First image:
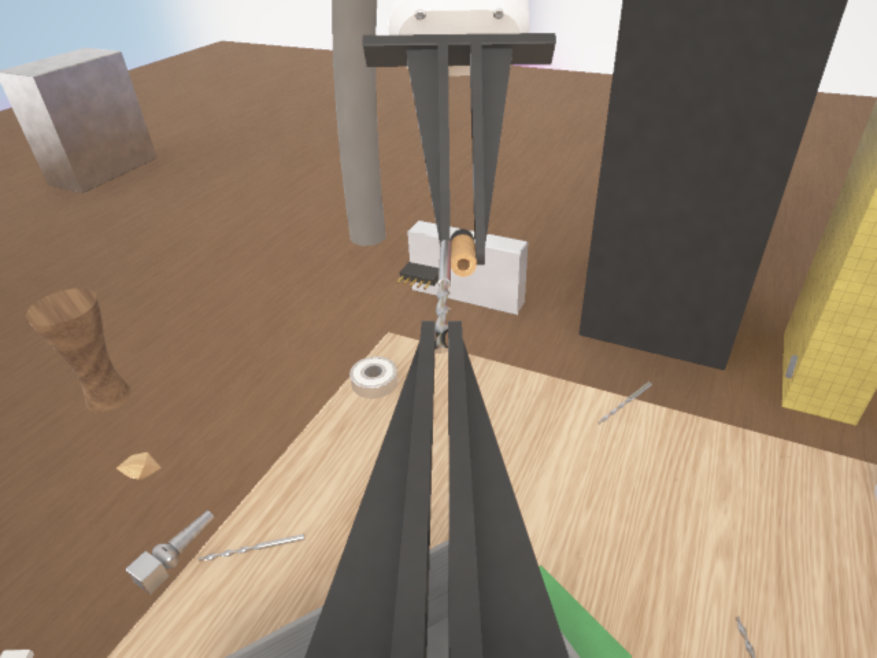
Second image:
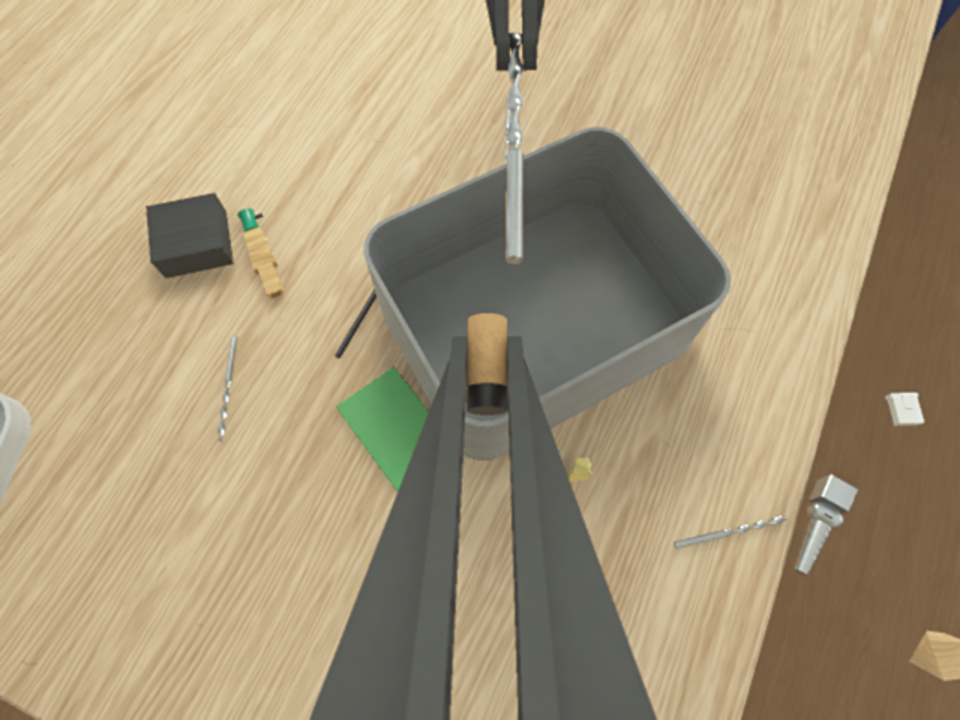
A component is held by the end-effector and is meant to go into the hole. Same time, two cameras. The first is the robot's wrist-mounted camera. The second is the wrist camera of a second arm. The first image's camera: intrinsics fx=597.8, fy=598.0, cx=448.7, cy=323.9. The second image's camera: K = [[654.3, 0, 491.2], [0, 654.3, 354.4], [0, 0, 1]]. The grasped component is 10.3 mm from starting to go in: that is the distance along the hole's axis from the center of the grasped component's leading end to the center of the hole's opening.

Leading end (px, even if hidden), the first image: [446, 244]
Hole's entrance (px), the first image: [463, 265]
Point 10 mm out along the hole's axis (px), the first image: [464, 277]
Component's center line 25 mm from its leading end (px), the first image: [444, 276]
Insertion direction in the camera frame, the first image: [0.00, -0.53, 0.84]
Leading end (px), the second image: [514, 261]
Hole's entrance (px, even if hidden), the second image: [487, 320]
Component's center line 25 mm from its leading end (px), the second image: [514, 171]
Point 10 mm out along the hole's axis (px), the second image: [487, 284]
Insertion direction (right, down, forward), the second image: [0.00, 0.95, -0.30]
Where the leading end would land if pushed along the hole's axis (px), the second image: [514, 300]
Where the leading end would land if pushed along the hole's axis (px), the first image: [446, 233]
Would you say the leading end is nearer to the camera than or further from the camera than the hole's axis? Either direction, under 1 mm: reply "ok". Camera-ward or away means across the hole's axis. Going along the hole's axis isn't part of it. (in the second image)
Nearer
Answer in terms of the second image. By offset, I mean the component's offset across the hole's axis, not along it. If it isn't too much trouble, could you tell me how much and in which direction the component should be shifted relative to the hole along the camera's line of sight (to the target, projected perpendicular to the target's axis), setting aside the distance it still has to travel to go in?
13.7 mm away from the camera
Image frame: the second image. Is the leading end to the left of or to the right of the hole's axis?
Right
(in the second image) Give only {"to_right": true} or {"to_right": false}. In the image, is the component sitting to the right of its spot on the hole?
{"to_right": true}
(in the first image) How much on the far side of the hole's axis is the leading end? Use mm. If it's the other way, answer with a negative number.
-13.9
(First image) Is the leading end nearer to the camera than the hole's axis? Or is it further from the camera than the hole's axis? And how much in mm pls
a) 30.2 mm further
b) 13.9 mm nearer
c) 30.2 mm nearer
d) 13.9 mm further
b
